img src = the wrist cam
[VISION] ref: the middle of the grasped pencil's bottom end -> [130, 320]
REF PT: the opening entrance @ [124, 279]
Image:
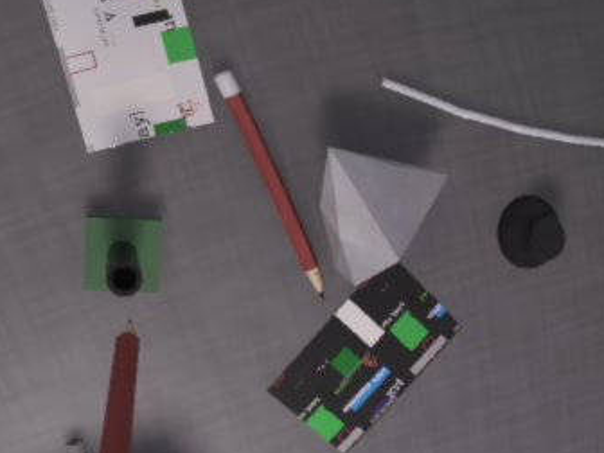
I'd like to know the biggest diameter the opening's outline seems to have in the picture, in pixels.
24
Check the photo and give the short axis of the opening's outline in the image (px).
23
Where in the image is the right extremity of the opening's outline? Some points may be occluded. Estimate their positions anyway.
[136, 279]
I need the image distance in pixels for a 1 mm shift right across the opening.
2.8
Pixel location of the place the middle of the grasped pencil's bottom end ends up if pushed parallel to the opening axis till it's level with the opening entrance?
[127, 290]
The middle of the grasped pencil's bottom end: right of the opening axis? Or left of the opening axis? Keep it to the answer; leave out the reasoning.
right
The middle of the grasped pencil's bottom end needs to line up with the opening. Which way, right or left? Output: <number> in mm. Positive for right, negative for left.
-1.1
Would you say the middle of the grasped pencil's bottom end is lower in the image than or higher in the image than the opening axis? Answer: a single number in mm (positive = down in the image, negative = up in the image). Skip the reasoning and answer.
3.9
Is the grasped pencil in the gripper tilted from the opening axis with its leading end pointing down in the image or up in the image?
up
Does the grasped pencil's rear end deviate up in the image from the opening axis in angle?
no
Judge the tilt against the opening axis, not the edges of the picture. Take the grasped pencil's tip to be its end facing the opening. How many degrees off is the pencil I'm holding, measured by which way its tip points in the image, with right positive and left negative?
4°
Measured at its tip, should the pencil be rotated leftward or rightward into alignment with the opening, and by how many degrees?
Leftward, 4°
